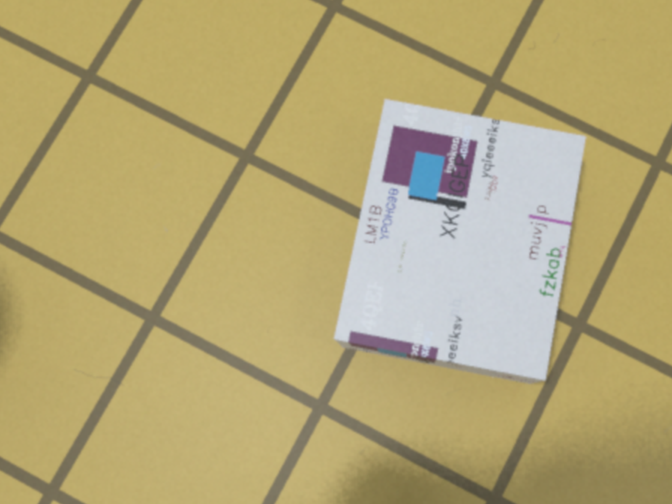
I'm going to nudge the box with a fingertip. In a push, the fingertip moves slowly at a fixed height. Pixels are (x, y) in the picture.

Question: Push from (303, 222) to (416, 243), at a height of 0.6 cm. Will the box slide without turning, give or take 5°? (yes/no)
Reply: yes
